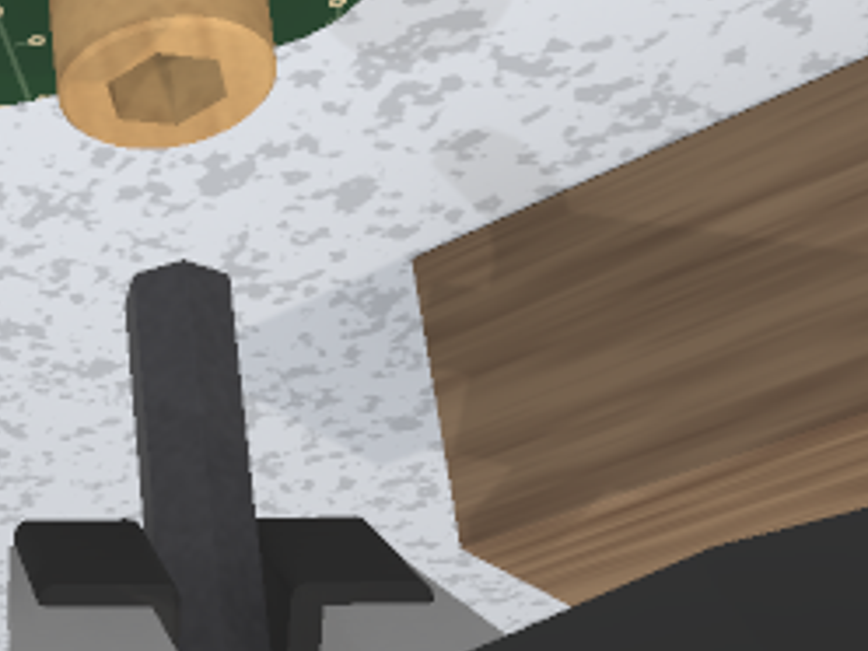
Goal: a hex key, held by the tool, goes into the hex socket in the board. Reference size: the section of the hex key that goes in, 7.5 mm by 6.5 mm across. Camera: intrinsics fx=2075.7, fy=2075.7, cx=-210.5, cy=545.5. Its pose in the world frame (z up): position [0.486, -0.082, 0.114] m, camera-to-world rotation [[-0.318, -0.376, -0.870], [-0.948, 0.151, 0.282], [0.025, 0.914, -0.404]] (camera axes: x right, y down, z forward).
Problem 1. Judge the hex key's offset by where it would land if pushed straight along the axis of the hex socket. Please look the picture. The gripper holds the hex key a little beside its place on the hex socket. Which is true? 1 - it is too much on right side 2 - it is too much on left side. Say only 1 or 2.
2
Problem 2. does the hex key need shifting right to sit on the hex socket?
yes
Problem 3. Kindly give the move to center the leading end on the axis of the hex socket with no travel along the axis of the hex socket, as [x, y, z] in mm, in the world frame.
[10.4, -1.9, 0.0]
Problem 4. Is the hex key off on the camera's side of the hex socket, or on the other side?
the other side
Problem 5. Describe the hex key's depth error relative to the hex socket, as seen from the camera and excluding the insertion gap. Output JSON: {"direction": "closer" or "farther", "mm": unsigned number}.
{"direction": "farther", "mm": 10.5}
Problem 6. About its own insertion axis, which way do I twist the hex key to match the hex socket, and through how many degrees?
Counterclockwise, through 18.5 degrees.
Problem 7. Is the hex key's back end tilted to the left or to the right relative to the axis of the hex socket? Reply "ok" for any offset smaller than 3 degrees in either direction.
ok
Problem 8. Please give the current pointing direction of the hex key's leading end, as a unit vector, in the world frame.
[0.00, -0.02, -1.00]
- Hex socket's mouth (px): (167, 90)
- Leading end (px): (175, 284)
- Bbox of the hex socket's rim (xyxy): [108, 53, 226, 124]
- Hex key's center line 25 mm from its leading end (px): (209, 628)
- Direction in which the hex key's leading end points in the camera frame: [-0.01, -0.92, 0.40]
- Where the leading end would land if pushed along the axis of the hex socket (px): (163, 180)
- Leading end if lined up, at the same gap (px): (180, 198)
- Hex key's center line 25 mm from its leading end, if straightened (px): (215, 627)
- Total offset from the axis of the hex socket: 10.6 mm
